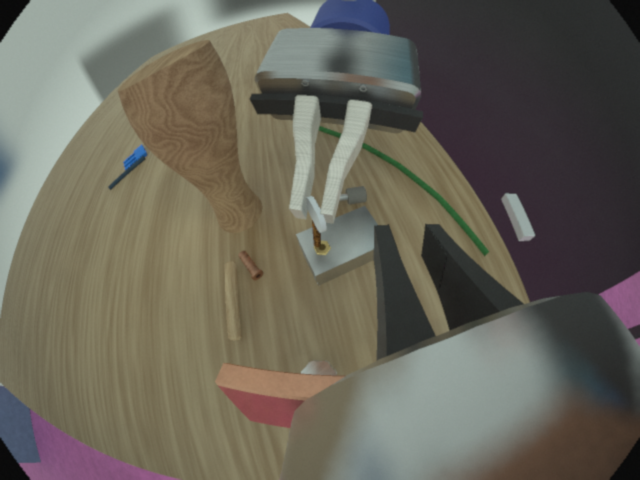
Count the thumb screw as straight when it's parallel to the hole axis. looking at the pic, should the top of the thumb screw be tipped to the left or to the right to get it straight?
left
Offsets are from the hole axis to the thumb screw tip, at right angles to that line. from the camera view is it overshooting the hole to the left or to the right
to the left
